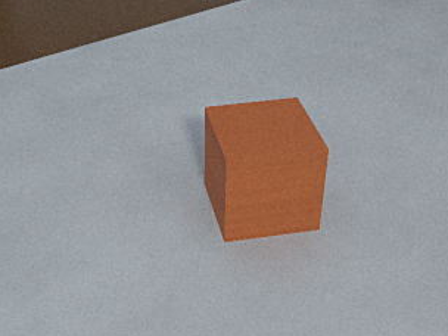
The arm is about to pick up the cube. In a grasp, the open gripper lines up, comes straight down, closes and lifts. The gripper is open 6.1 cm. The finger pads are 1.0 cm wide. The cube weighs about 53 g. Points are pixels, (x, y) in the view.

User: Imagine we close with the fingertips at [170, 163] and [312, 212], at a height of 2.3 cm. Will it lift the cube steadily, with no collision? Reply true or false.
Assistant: false
